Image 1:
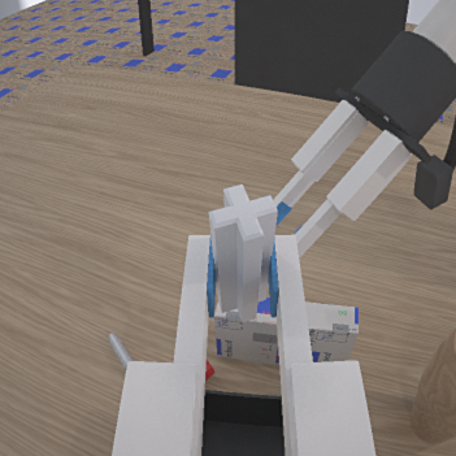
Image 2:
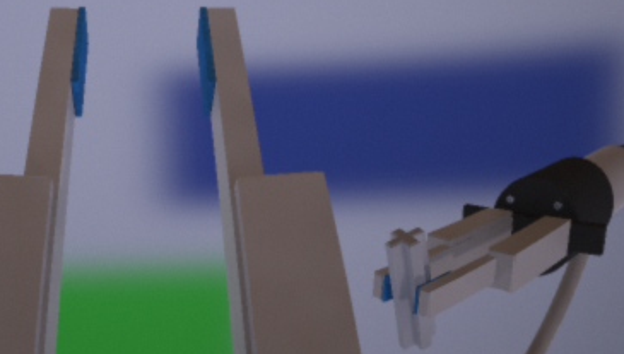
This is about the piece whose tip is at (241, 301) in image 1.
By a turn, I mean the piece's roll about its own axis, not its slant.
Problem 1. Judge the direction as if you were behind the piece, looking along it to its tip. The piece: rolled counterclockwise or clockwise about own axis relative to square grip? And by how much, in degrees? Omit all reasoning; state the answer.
counterclockwise, 18°
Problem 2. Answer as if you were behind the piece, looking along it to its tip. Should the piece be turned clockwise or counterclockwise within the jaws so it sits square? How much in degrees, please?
clockwise, 18°
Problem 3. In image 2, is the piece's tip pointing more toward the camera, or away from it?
toward
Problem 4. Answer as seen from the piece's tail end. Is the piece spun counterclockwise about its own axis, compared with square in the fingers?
yes
